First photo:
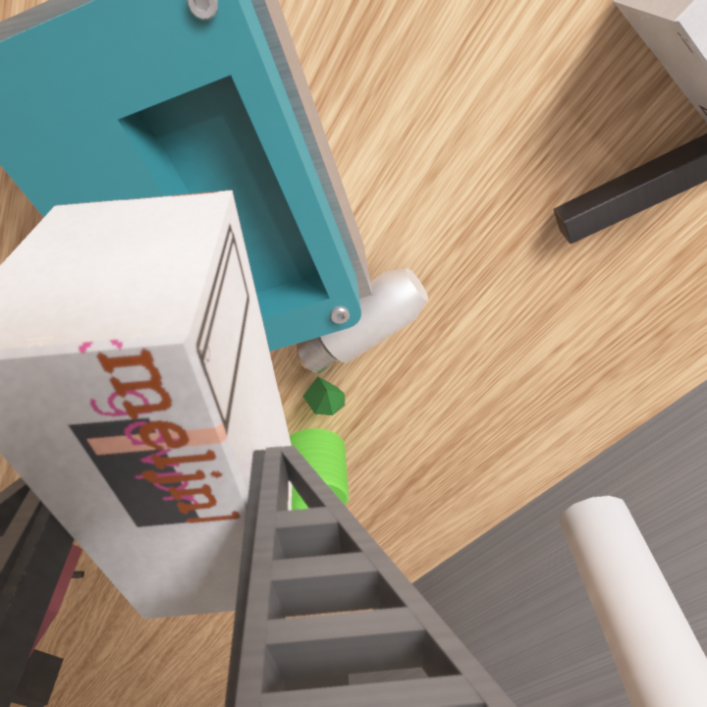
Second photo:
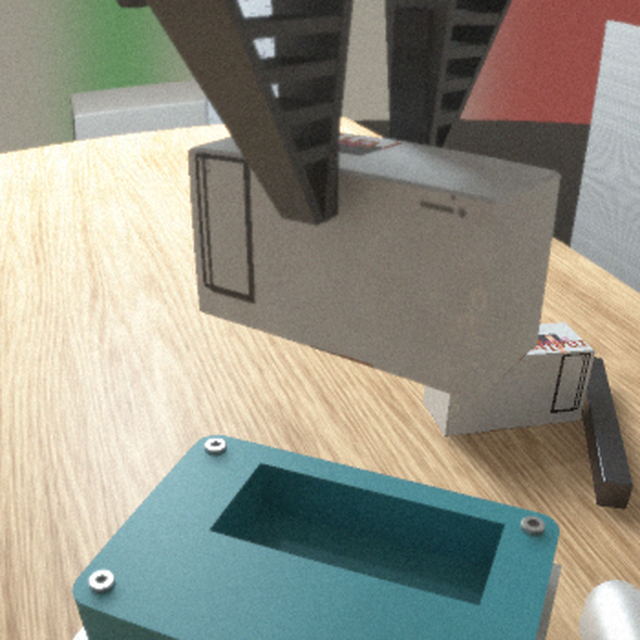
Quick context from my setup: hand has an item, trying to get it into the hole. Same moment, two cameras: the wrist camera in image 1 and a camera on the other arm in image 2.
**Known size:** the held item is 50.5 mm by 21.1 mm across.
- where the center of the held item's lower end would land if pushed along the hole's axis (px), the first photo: x=231, y=221
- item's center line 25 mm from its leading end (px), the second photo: x=365, y=173
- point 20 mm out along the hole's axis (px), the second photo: x=363, y=441
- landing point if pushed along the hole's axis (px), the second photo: x=352, y=531
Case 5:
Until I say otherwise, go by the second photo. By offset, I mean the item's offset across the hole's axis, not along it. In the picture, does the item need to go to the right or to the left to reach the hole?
It needs to go to the right.
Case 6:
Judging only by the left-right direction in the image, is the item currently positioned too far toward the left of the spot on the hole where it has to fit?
Yes
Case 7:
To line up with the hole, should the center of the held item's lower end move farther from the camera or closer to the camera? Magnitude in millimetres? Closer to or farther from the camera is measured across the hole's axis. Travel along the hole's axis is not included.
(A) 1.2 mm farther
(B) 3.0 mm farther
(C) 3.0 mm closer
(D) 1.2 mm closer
A
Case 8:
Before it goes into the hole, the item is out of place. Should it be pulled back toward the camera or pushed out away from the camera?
Pushed out
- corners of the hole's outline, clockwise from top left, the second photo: x=260, y=462, x=505, y=524, x=479, y=605, x=208, y=530
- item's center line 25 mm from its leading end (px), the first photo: x=164, y=497
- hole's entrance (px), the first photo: x=239, y=221
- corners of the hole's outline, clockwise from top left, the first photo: x=117, y=119, x=230, y=74, x=330, y=298, x=244, y=324
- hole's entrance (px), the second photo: x=359, y=527
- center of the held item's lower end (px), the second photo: x=362, y=327
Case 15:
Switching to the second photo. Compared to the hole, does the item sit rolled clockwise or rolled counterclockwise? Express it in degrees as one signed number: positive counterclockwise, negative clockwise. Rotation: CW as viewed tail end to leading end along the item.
-14
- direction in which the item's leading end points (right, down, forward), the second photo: [-0.04, 0.78, 0.62]
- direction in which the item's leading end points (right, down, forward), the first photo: [-0.06, -0.66, 0.75]
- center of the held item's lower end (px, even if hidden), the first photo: x=200, y=354
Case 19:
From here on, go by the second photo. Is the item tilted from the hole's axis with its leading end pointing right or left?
right
